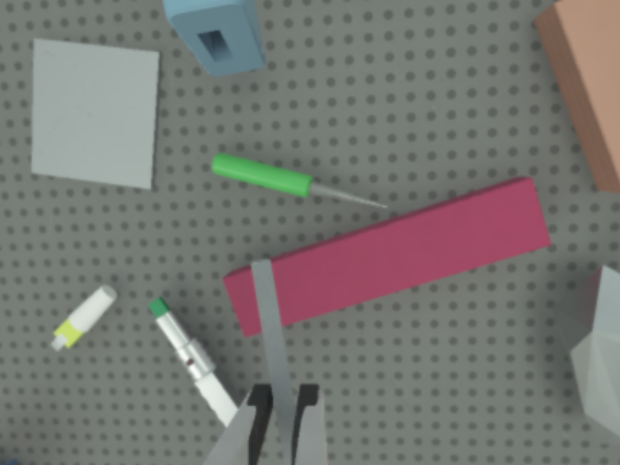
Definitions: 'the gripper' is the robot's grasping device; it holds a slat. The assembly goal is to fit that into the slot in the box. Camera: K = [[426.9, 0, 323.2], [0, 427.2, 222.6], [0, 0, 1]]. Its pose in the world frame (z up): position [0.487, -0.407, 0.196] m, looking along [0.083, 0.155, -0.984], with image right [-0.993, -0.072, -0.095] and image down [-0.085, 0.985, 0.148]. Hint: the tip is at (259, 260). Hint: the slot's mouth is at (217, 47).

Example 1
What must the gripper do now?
Turn the slat 10° counterclockwise, as seen from its rear end. Shift the slat 0.7 mm left and 1.9 mm to the far side. Then slide it straight in.
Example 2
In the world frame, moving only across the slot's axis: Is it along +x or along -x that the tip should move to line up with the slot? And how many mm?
+x, 1.1 mm
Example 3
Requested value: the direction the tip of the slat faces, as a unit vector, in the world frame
[0.26, -0.95, -0.16]
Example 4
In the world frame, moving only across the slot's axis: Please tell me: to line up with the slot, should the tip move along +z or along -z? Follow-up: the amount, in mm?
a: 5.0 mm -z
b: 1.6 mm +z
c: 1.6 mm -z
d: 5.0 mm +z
c
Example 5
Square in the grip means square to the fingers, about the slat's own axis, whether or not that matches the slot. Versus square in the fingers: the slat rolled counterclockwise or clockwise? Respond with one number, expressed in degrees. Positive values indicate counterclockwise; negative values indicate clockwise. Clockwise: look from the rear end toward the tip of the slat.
-10
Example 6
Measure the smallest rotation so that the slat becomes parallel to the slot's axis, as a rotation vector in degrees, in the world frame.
[-2, -1, 1]
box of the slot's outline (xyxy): [196, 29, 234, 62]
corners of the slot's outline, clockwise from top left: (196, 34), (219, 29), (234, 58), (215, 62)
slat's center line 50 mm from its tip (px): (288, 432)
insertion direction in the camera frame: [-0.19, -0.98, 0.01]
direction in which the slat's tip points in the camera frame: [-0.17, -0.98, 0.04]
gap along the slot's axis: 64.2 mm
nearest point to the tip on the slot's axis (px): (257, 260)
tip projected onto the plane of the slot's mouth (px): (219, 44)
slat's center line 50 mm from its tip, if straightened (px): (291, 429)
